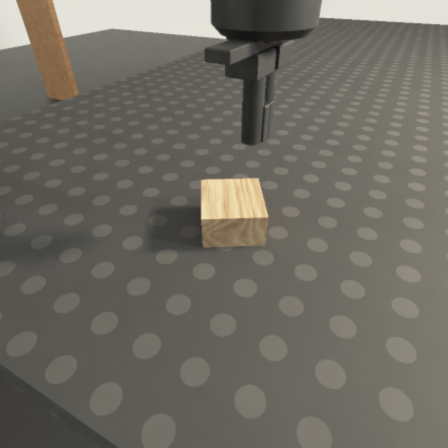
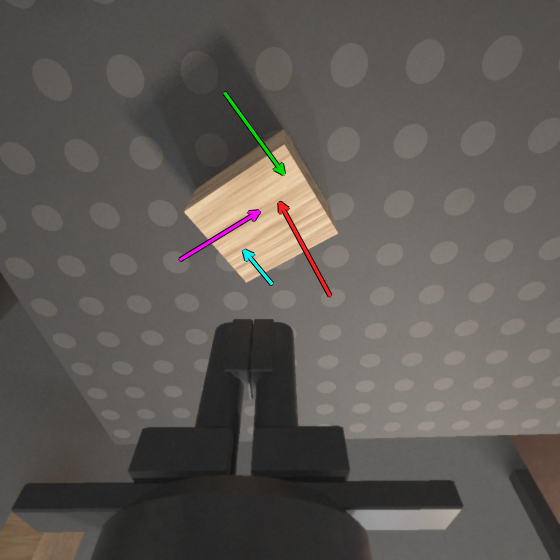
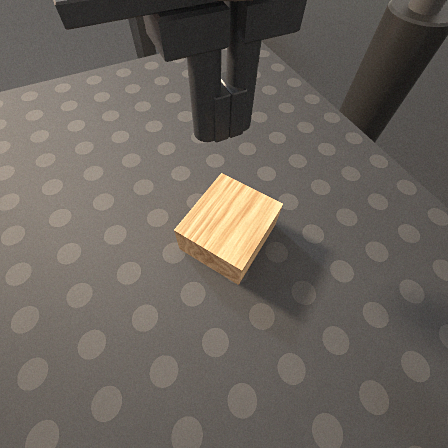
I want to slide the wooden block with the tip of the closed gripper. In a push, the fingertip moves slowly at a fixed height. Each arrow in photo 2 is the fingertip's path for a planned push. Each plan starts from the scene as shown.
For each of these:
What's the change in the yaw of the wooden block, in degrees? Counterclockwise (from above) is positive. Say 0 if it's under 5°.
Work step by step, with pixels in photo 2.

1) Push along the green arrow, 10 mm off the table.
Center of mass: [263, 210]
Path: [225, 93] to [283, 173]
Looking along the push, its line passes 18 mm left of the center of mass.
Pushing on the left turns it clockwise.
Answer: -29

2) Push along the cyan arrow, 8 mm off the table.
Center of mass: [263, 210]
Path: [271, 283] to [244, 251]
Looking along the push, its line passes 26 mm left of the center of mass.
Pushing on the left turns it clockwise.
Answer: -18
